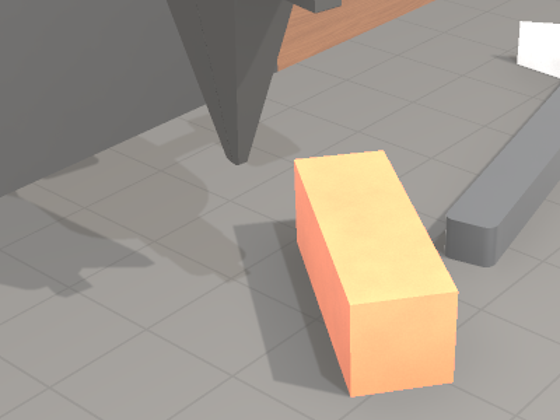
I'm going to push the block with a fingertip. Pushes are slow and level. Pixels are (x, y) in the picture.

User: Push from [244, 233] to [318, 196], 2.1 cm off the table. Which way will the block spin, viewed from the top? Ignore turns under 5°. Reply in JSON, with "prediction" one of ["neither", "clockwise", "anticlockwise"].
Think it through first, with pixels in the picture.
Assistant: In the picture, it goes mostly right.
The center of mass is at [368, 263].
The push's line passes above the center of mass.
Pushing right, above the center of mass, turns it clockwise.
Answer: {"prediction": "clockwise"}
